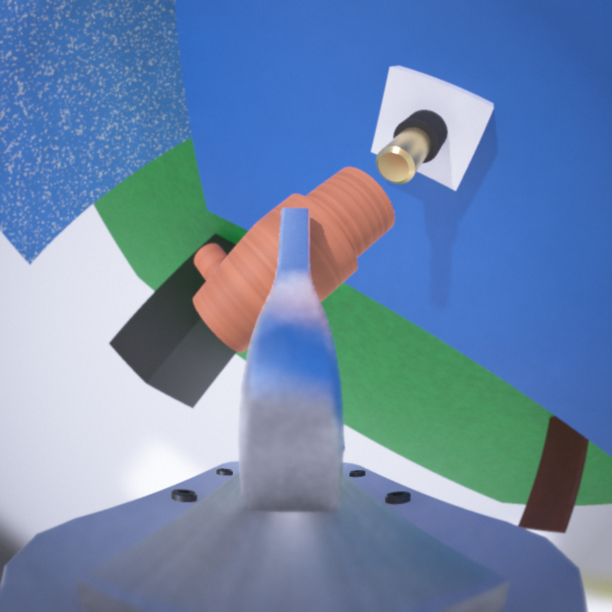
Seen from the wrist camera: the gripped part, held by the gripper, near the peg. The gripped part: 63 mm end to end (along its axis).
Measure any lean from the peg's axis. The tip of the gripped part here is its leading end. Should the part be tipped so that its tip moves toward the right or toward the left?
Its tip should move toward the left.

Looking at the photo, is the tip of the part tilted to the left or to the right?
To the right.

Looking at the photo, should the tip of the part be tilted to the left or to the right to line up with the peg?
To the left.

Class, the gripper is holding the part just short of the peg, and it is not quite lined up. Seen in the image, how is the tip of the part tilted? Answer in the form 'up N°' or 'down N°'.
up 17°

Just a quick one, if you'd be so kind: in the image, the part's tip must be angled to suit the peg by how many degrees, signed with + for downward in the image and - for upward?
+17°
